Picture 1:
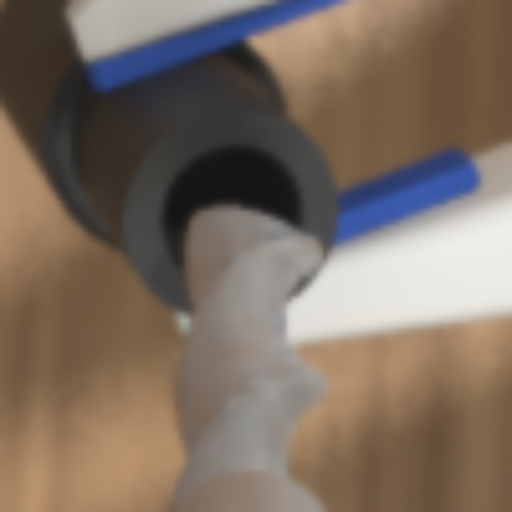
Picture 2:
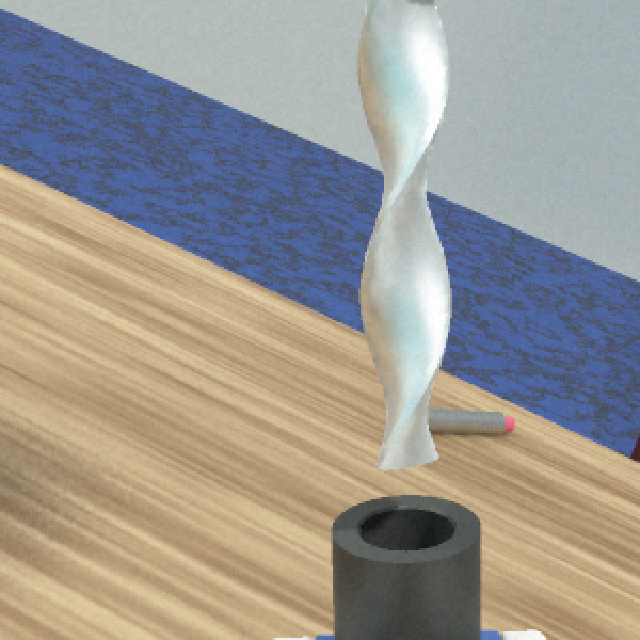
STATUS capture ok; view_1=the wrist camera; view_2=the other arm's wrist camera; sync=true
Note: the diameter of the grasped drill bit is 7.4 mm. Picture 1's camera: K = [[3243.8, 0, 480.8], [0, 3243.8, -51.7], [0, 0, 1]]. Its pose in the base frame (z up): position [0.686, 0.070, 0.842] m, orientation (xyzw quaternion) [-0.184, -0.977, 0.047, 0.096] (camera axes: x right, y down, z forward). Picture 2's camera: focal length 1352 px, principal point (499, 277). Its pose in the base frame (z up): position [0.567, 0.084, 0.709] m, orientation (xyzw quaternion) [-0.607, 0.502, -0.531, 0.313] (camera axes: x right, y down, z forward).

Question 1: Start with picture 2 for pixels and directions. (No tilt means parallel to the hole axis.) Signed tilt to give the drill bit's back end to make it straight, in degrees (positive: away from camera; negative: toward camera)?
-13°
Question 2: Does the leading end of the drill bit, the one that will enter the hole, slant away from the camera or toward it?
toward
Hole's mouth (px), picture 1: (232, 216)
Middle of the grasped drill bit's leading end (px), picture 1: (254, 242)
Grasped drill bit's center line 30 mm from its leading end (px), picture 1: (250, 469)
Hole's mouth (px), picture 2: (406, 527)
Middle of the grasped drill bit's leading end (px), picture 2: (407, 462)
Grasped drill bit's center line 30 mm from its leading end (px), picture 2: (403, 87)
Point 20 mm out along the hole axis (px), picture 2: (404, 292)
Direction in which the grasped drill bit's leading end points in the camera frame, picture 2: [0.01, 1.00, 0.05]
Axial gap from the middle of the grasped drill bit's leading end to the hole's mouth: 6 mm
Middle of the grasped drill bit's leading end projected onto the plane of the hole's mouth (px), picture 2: (407, 527)
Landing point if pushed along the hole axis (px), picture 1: (232, 215)
